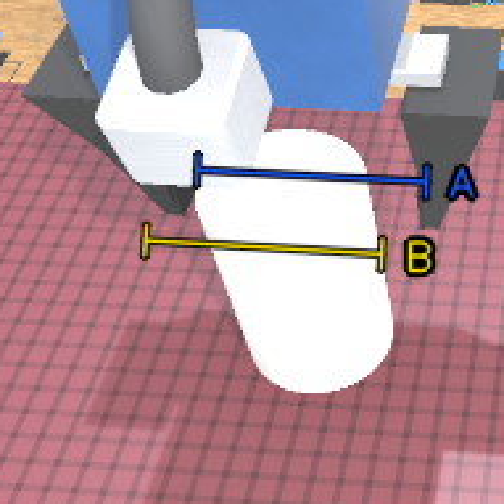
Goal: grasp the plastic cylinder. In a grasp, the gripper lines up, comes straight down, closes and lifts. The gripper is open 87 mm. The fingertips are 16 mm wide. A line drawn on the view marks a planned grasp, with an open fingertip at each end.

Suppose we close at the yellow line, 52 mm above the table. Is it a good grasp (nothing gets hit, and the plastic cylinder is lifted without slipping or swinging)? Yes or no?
Yes
